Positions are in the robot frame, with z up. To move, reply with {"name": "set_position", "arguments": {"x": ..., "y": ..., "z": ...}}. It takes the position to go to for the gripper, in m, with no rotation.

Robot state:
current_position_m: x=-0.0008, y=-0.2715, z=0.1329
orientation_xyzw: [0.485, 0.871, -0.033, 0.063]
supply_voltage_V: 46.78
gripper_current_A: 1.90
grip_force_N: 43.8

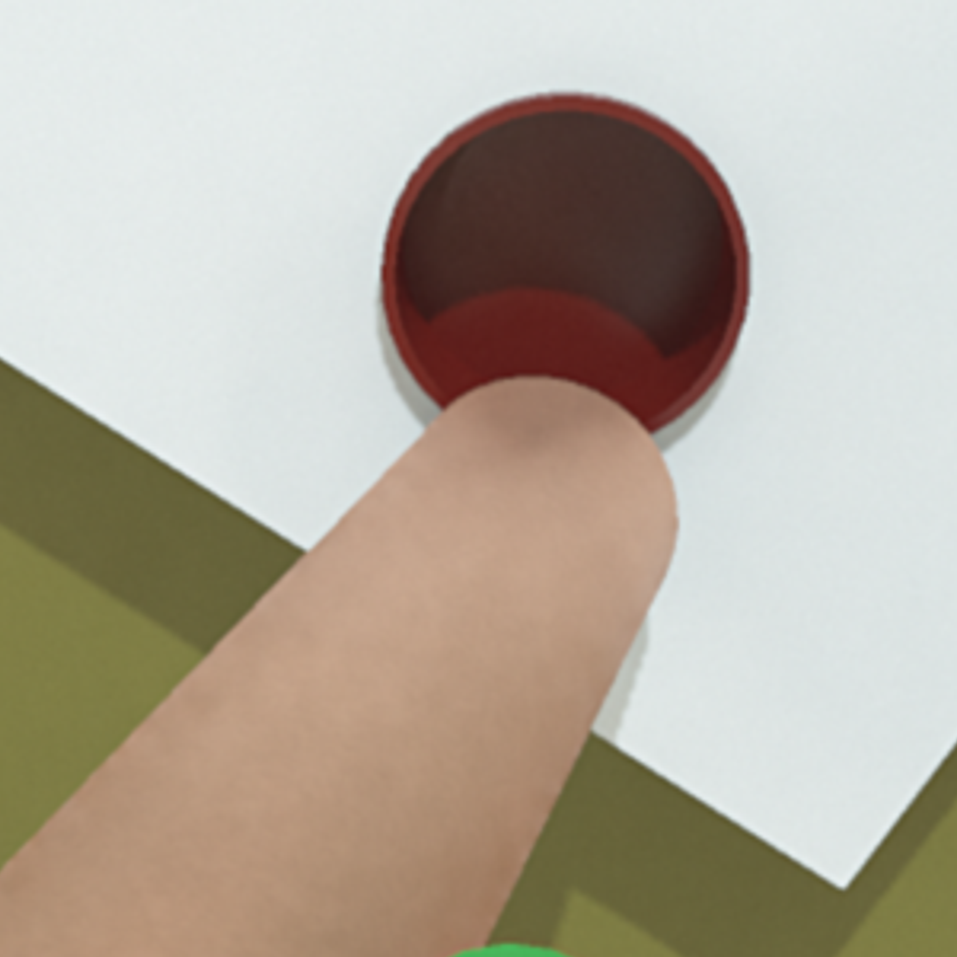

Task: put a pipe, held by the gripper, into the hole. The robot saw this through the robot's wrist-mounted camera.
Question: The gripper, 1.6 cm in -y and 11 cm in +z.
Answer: {"name": "set_position", "arguments": {"x": -0.0008, "y": -0.2875, "z": 0.2429}}

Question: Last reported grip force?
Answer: 43.8 N
